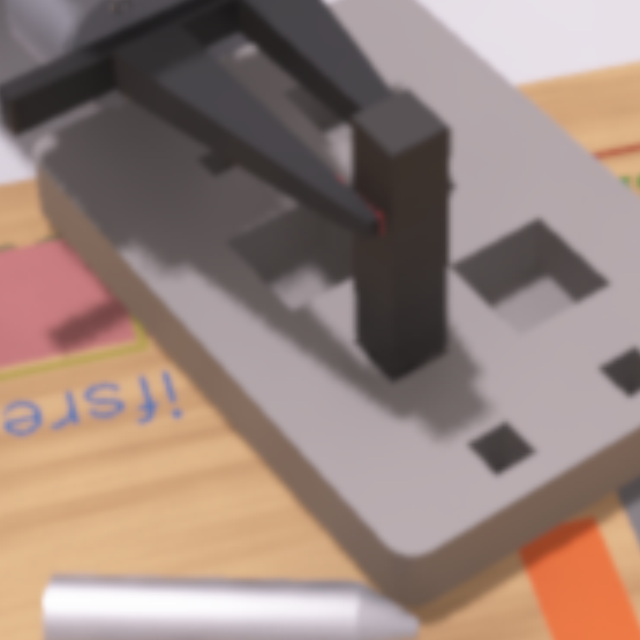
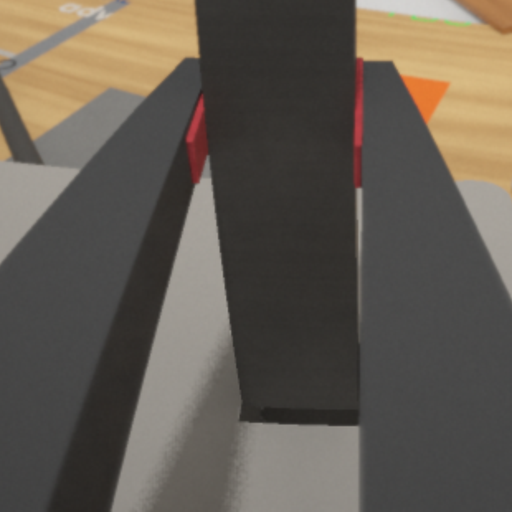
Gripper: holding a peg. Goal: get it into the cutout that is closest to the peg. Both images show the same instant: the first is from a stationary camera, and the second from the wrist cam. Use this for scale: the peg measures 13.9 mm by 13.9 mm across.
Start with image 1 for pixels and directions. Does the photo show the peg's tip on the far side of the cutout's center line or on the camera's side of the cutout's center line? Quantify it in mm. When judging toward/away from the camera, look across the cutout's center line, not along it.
camera's side, 0.4 mm
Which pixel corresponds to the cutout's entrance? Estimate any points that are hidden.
[400, 346]
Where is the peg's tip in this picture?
[401, 341]
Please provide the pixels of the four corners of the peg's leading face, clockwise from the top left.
[357, 336], [407, 308], [444, 345], [394, 374]
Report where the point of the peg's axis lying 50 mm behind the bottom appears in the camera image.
[400, 169]
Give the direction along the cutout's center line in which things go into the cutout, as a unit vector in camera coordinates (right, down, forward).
[-0.02, 0.72, 0.70]
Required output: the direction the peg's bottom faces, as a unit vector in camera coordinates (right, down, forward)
[-0.02, 0.72, 0.70]
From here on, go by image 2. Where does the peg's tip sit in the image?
[303, 370]
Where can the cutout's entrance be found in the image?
[302, 381]
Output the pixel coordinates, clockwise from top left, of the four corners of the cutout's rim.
[251, 339], [361, 342], [360, 426], [238, 421]
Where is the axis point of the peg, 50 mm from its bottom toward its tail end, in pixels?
[283, 18]
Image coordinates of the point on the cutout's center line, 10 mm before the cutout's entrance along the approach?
[298, 330]
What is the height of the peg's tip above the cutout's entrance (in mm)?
2.0 mm
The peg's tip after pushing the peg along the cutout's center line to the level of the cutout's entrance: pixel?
[304, 379]
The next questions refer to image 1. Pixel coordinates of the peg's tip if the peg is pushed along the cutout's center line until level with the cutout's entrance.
[401, 347]
